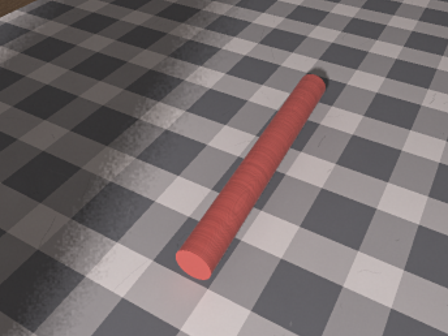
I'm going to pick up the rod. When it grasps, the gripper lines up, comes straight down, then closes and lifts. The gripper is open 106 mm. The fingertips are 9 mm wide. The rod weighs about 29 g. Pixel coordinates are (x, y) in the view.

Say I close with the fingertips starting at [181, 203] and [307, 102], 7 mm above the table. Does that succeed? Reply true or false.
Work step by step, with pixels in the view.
Way in: a finger hits the rod at [305, 87].
Answer: false
